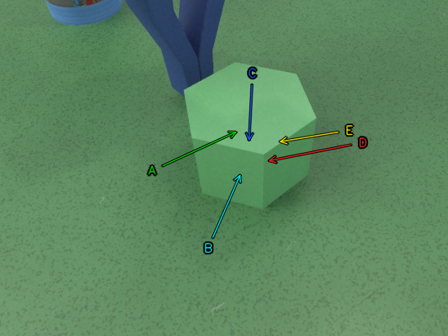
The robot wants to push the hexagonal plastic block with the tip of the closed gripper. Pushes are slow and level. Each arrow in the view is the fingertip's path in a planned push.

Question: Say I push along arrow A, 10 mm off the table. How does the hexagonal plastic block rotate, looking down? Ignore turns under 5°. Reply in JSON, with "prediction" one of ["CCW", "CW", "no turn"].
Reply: {"prediction": "CW"}
